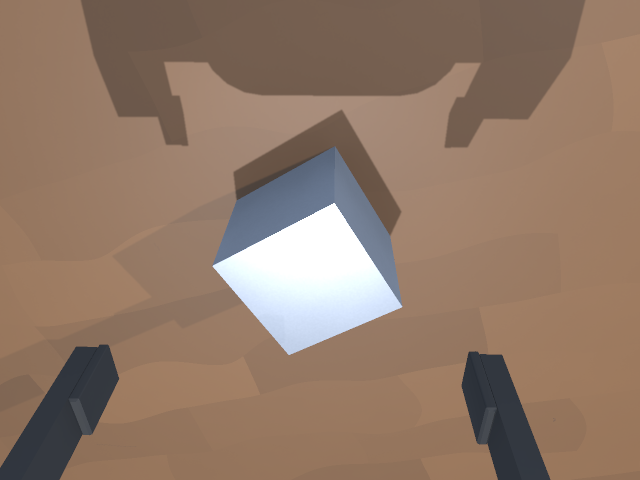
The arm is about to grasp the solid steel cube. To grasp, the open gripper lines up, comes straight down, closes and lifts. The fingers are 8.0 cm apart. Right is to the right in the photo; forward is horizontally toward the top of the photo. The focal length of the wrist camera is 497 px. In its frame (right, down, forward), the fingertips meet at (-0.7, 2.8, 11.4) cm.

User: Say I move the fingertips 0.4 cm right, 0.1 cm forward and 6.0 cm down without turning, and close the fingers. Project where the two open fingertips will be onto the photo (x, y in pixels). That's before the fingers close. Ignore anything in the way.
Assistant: (194, 225) and (438, 228)

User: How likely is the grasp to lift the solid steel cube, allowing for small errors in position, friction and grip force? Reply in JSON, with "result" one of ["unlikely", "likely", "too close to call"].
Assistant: {"result": "too close to call"}

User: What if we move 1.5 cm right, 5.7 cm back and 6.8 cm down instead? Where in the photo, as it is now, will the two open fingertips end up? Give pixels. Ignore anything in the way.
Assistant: (246, 339) and (444, 342)

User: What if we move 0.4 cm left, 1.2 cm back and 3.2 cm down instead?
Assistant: (150, 311) and (421, 316)

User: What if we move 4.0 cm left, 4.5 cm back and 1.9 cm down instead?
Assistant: (44, 415) and (299, 420)

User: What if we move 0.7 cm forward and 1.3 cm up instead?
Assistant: (82, 387) and (484, 395)

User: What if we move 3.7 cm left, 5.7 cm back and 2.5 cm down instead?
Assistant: (70, 425) and (308, 430)

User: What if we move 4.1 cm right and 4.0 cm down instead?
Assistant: (303, 264) and (576, 268)
